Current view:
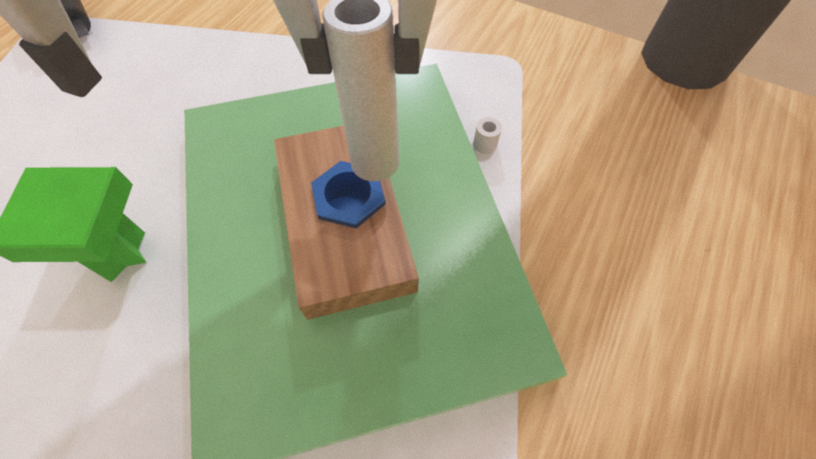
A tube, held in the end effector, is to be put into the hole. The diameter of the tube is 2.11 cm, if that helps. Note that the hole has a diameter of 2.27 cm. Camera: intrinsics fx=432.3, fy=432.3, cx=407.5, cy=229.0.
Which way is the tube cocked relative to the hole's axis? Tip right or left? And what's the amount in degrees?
0 degrees
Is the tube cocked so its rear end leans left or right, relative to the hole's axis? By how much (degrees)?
0 degrees
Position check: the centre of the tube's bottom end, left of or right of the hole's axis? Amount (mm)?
15 mm right
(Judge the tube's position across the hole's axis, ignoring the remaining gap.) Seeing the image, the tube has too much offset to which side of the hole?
The right
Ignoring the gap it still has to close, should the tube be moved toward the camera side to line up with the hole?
No
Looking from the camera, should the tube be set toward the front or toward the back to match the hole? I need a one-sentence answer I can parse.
It should be set toward the back.
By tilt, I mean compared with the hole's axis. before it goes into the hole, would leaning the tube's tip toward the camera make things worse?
yes
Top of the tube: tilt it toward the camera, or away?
Toward
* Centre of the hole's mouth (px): x=347, y=190
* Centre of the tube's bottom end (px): x=375, y=161
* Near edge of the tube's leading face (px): x=378, y=180
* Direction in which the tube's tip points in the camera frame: [0.01, 0.51, 0.86]
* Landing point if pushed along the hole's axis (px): x=378, y=190
